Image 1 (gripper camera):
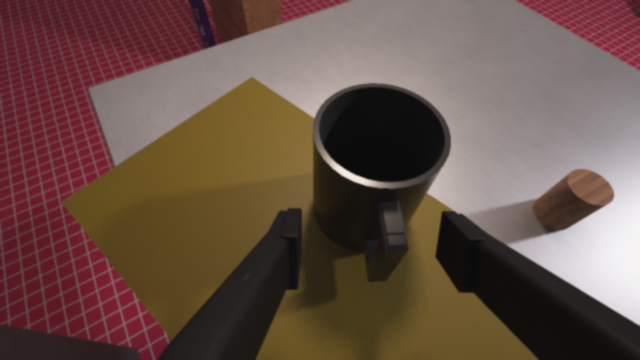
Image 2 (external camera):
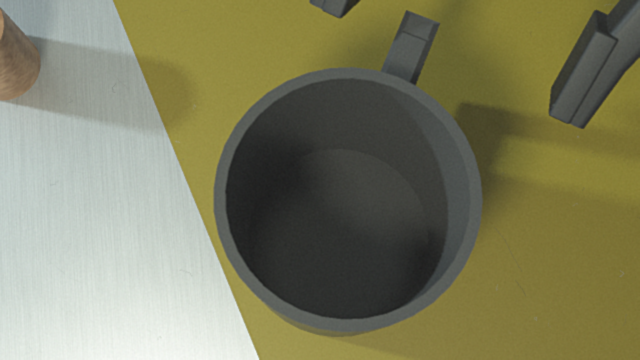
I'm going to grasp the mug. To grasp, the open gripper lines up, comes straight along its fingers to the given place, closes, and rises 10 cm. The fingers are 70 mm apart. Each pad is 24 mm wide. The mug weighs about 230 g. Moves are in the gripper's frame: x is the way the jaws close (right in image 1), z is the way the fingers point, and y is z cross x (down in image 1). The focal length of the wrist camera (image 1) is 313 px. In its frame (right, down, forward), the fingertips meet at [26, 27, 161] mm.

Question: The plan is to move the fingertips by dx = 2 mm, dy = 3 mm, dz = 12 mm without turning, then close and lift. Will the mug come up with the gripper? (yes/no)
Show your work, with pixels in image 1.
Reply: Open fingertips: [307, 227] and [433, 229]
Their height above the table: 70 mm
Way in: clear.
The fingers overlap it by 19 mm from their tips.
Width at the pads: 12 mm
Once gripped, the pads press on it head-on.
Weight: about 230 g
Center of mass: [368, 186]
The pads can hold that.
Answer: yes
